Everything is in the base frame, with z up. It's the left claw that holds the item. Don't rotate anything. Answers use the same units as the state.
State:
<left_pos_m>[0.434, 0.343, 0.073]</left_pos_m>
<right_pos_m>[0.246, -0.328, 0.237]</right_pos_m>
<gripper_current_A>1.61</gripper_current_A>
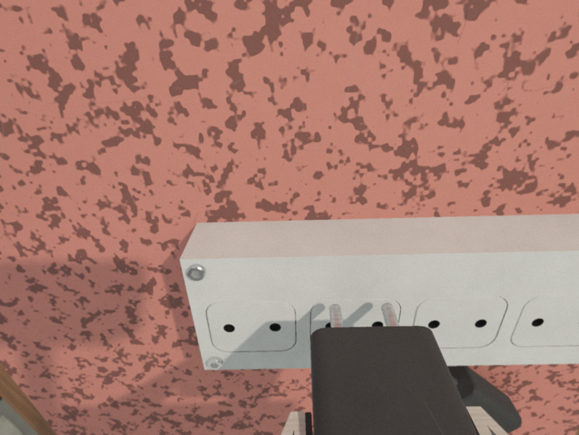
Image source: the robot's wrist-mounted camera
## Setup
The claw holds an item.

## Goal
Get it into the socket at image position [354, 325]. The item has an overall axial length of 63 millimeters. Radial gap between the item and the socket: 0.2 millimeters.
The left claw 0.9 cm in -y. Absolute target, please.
[0.434, 0.334, 0.073]
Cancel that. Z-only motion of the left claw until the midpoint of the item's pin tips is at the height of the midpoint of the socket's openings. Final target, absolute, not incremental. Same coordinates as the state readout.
[0.434, 0.343, 0.066]
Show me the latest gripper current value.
1.61 A
